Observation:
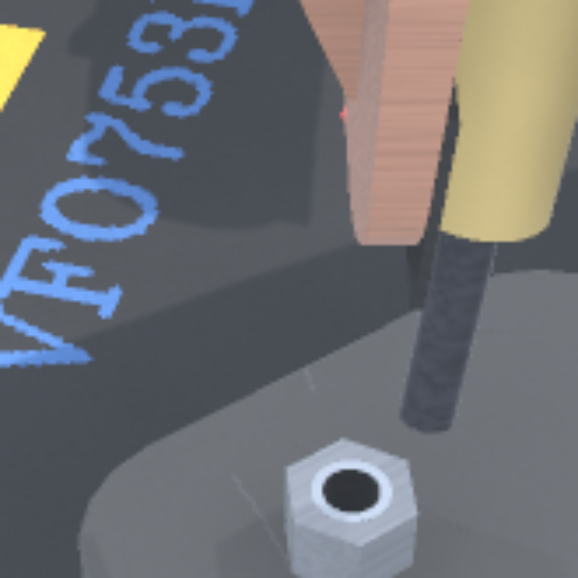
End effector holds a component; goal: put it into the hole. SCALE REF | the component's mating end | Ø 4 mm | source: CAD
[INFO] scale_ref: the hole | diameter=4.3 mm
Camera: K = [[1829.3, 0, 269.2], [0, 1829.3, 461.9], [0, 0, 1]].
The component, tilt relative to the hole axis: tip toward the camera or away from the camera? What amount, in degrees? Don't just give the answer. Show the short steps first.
If it were straight, the component would be seen about 43° from end-on
It's seen about 54° from end-on
Its upper end leans 54 - 43 = 11° away from the camera, so its tip points toward the camera
Answer: toward, 11°

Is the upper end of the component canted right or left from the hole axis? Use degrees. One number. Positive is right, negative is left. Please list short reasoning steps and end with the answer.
Tip at [425, 422]
30 mm back along its center line: [515, 28]
If it were straight, that would be at [463, 69]
The difference has a component of 51.2 px right
At about 17.0 px/mm, that's 51.2 / 17.0 = 3.0 mm
Its upper end leans asin(3.0 / 30) = 6° that way, so its tip points left
Answer: 6
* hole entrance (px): [351, 491]
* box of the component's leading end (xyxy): [405, 410, 444, 434]
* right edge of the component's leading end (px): [444, 425]
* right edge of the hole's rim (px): [380, 493]
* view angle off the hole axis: 41°
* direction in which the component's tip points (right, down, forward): [-0.13, 0.78, 0.62]
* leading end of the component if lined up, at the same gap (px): [356, 420]
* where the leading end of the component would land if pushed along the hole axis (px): [417, 492]
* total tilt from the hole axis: 12°
